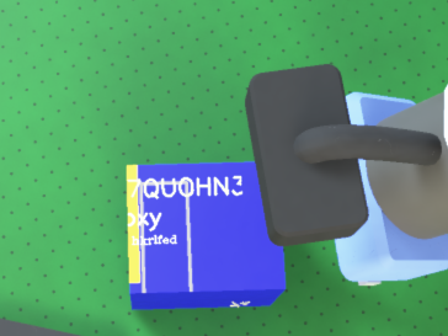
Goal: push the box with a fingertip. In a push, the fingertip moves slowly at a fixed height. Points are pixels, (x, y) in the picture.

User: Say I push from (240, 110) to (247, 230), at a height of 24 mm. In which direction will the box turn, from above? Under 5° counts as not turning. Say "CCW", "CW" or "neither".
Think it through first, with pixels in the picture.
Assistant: In the picture, it goes mostly down.
The center of mass is at (201, 238).
The push's line passes right of the center of mass.
Pushing down, right of the center of mass, turns it clockwise.
Answer: CW
